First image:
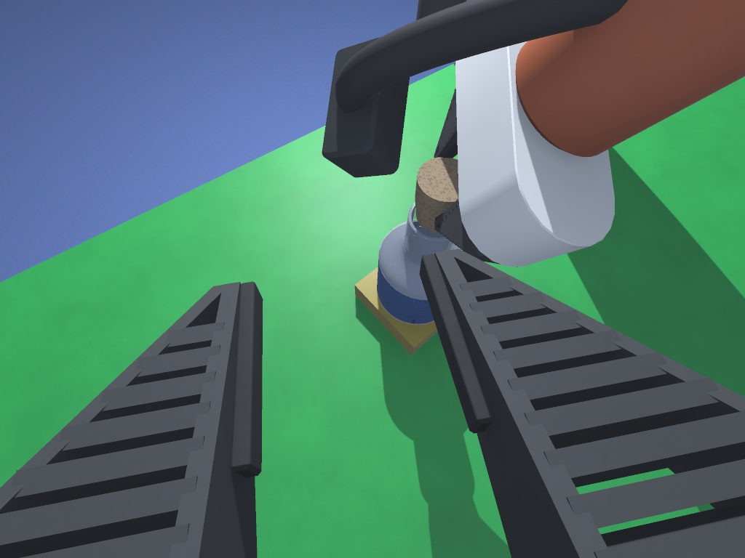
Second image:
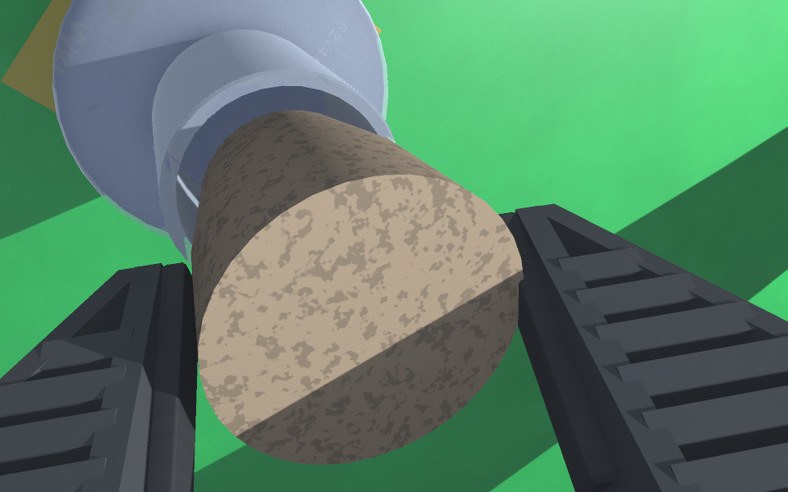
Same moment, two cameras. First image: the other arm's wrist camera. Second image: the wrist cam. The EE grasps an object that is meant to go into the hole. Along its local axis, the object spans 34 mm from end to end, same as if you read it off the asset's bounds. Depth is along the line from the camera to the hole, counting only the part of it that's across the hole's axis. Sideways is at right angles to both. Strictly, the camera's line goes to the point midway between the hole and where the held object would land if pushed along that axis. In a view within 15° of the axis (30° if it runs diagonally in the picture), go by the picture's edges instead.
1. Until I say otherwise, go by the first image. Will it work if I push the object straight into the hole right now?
Yes. It's lined up and straight, so guide it straight in.
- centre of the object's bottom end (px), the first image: x=435, y=215
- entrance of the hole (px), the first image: x=435, y=217
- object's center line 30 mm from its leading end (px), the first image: x=444, y=183
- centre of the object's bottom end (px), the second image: x=292, y=197
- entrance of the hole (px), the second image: x=289, y=193
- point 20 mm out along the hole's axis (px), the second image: x=327, y=259
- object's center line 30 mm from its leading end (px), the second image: x=362, y=312
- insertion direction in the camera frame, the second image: [-0.36, -0.45, 0.82]
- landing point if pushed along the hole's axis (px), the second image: x=290, y=193
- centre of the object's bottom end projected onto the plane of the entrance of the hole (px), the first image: x=435, y=217
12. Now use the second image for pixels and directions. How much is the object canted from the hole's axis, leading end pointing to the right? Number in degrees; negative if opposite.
0
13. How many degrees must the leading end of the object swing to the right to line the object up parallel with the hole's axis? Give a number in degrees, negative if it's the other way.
0
